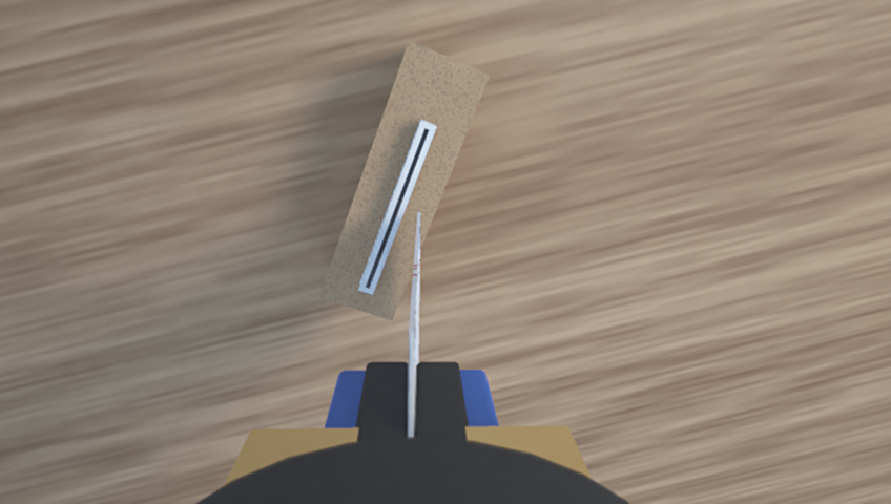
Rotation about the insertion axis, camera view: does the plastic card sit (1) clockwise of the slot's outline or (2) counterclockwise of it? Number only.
2
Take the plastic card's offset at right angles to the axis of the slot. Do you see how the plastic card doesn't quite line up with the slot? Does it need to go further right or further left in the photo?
It needs to go further left.
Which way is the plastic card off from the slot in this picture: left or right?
right
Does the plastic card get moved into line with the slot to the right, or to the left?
left
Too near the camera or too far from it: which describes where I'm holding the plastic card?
Too far from it.
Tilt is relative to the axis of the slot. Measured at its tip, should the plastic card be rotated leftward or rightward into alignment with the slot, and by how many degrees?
Leftward, 2.5°
